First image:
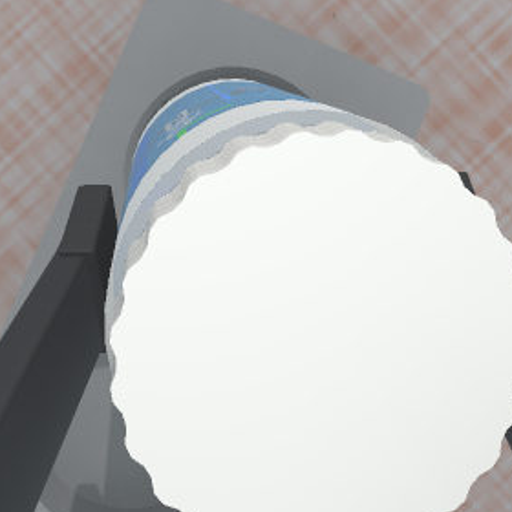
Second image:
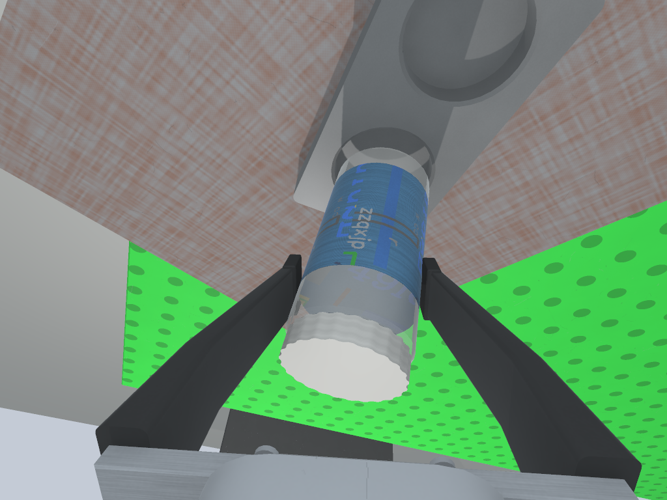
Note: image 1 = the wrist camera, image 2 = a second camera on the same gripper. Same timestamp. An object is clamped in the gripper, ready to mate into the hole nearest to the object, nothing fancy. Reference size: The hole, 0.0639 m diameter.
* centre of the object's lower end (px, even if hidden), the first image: [231, 177]
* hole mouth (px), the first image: [232, 175]
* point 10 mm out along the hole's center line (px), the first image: [231, 181]
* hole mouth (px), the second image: [382, 173]
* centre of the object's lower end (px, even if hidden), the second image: [382, 185]
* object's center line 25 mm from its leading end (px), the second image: [377, 211]
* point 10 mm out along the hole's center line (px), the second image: [382, 183]
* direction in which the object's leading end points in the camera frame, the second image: [0.22, -0.72, 0.65]
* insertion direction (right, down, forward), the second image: [0.07, -0.74, 0.67]
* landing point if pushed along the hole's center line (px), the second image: [382, 175]
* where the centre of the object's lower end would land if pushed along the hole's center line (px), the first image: [232, 171]
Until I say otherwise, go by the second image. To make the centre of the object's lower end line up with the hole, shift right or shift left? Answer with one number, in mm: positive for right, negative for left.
0
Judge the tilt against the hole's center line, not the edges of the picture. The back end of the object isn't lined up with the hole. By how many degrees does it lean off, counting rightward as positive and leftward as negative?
-8°
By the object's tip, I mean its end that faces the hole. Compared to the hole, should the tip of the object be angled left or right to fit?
Left.
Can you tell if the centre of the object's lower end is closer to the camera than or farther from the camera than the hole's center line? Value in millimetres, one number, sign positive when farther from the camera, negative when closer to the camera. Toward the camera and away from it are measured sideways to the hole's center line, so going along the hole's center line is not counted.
1
